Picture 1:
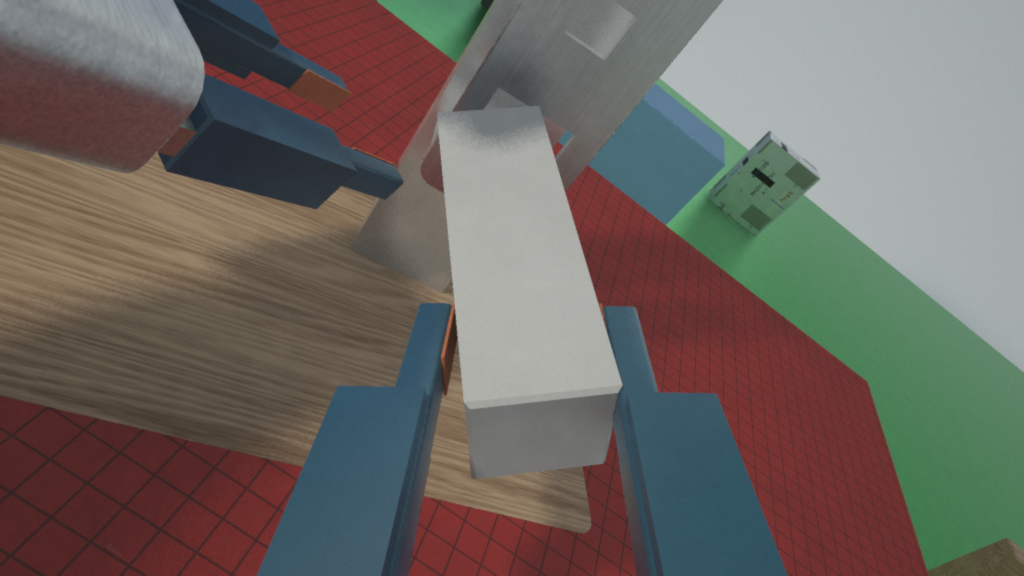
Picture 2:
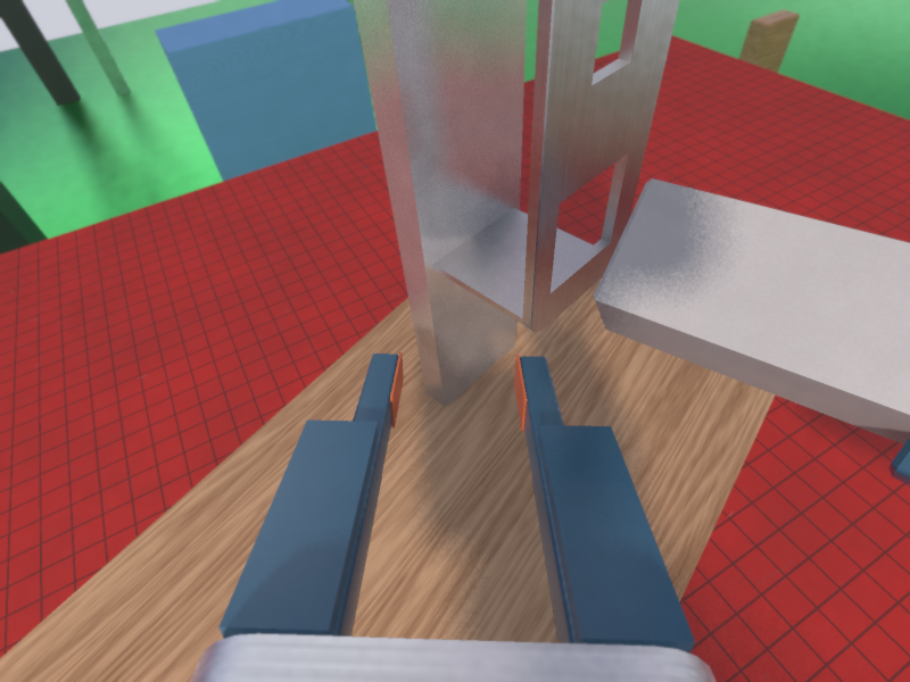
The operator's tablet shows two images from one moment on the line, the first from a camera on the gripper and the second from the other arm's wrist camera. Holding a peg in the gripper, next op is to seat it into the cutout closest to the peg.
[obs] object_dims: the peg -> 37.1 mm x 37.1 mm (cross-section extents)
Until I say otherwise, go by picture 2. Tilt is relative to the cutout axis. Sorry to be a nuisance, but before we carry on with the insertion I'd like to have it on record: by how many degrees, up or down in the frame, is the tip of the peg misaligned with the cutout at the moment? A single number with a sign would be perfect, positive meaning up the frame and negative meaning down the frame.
-7°
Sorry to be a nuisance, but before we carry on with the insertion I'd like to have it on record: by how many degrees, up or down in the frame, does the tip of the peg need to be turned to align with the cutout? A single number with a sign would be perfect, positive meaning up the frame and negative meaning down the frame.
+7°
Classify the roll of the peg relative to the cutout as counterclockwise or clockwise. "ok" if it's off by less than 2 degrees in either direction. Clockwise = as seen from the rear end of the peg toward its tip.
counterclockwise
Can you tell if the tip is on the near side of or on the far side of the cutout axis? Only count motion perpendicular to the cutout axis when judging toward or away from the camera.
near side
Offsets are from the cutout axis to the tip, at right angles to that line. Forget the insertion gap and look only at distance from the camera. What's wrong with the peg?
Too close to the camera.
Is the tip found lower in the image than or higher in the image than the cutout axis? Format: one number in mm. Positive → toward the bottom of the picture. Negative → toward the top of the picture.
5.3
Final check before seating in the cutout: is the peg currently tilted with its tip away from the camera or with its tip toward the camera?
It is tilted with its tip 9° toward the camera.
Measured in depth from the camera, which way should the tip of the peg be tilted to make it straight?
Away from the camera
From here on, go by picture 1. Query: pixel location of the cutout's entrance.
[512, 147]
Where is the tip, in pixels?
[489, 150]
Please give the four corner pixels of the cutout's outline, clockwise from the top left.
[498, 87], [575, 135], [525, 200], [451, 158]
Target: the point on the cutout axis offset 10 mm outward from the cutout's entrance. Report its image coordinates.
[511, 159]
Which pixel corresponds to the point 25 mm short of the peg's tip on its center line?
[496, 191]
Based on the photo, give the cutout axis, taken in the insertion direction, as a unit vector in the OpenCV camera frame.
[0.03, -0.65, 0.76]
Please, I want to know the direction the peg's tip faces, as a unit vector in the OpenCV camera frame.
[-0.13, -0.73, 0.67]
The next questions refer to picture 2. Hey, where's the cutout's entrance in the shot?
[588, 225]
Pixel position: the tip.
[622, 260]
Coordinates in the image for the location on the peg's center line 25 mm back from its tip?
[706, 287]
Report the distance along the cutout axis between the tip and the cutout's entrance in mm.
20.6 mm
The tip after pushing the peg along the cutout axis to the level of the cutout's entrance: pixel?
[567, 234]
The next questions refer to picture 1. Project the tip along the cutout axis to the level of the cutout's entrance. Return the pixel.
[492, 126]
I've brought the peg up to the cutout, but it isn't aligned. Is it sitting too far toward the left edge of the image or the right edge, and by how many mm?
The left edge, 9.2 mm
